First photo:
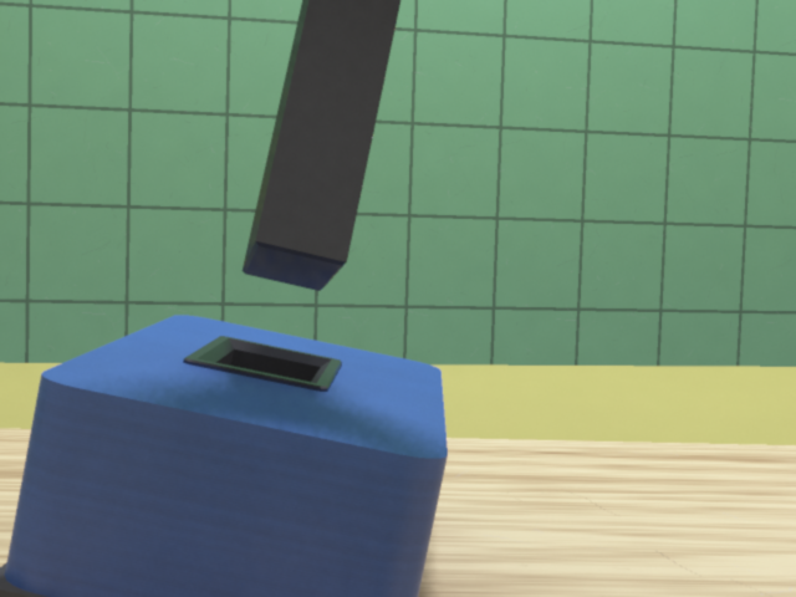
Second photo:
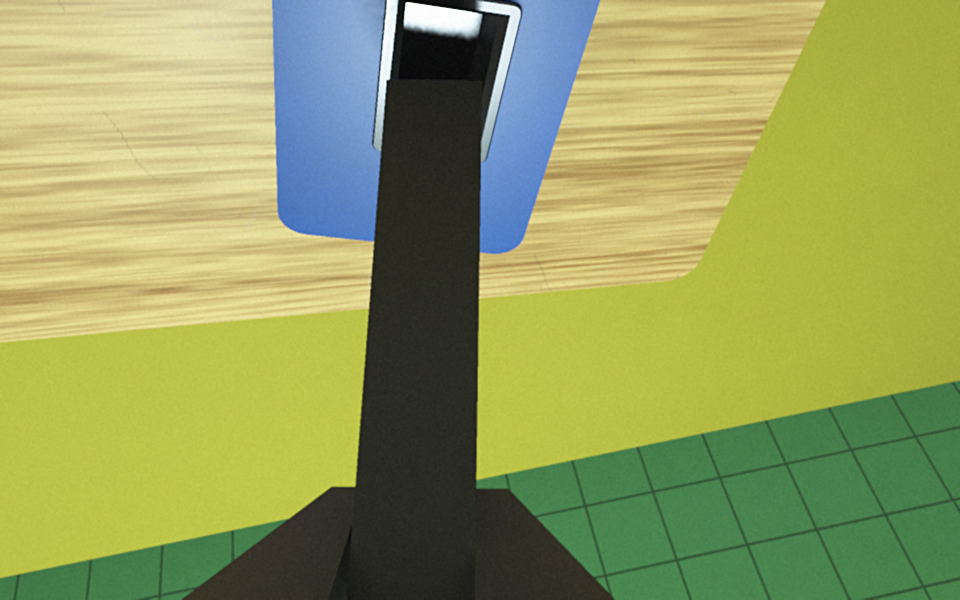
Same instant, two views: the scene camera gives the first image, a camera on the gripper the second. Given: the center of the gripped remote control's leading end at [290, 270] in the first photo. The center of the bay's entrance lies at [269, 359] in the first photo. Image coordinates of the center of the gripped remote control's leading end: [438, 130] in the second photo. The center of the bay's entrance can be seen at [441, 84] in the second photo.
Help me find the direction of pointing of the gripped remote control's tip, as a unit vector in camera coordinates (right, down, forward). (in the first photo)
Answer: [-0.19, 0.96, -0.19]
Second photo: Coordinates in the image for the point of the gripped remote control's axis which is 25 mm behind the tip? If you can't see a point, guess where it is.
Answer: [433, 234]
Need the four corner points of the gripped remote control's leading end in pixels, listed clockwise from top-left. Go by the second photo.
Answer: [390, 79], [478, 80], [477, 173], [404, 172]
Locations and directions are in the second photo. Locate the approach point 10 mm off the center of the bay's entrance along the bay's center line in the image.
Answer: [441, 111]
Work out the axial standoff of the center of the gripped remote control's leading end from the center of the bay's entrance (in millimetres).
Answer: 19.6
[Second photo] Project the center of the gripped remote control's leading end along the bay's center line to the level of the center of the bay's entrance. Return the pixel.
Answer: [438, 75]
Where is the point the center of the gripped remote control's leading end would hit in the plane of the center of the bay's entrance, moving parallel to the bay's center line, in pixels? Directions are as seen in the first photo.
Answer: [272, 361]
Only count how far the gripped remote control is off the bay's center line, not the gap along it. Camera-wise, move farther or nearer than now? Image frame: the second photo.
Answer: Farther
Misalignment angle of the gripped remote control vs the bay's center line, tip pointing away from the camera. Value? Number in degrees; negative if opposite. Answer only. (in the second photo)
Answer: -15
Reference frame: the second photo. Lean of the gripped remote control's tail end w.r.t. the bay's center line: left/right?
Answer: Left
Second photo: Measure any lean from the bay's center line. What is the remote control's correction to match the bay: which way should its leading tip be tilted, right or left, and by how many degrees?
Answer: Left, 2 degrees
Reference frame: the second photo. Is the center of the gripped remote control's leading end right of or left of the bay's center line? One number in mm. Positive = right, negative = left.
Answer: -0.7
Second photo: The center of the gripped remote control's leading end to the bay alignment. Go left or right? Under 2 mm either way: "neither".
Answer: neither
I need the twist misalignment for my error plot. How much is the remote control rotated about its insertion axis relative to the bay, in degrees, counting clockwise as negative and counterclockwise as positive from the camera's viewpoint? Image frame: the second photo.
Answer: 10°
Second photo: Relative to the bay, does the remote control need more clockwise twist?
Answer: Yes.
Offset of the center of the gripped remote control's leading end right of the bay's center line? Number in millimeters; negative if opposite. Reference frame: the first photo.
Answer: 0.8
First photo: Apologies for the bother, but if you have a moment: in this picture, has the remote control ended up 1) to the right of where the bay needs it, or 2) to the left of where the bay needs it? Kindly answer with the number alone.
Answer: 1
